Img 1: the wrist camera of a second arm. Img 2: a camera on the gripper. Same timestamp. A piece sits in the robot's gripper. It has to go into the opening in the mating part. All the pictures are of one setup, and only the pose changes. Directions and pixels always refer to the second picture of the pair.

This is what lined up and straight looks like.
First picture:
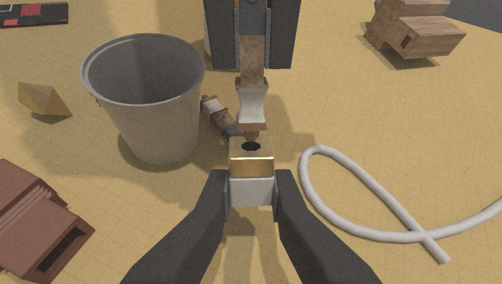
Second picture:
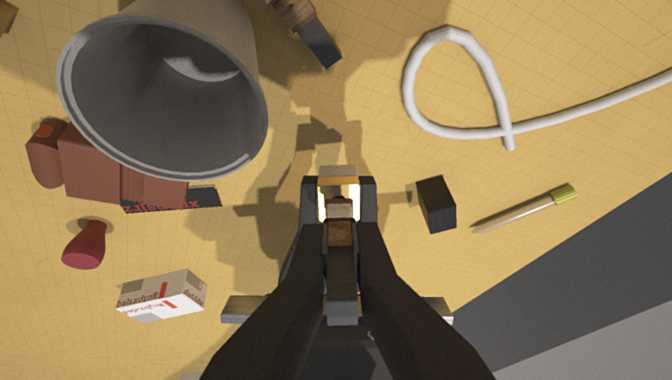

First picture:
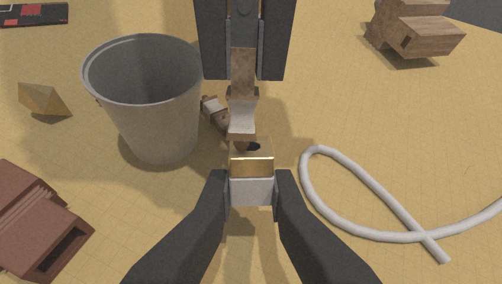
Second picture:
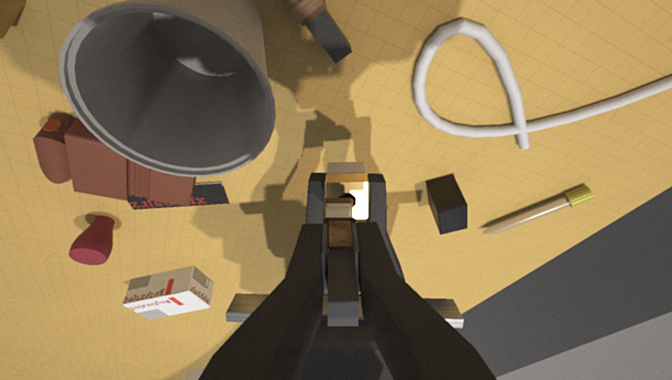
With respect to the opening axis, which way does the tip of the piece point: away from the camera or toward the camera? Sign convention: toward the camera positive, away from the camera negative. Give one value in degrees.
0.7
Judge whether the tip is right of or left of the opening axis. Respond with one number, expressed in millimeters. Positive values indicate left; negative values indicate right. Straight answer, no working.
3.6
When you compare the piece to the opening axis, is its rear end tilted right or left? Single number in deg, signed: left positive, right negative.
-2.1
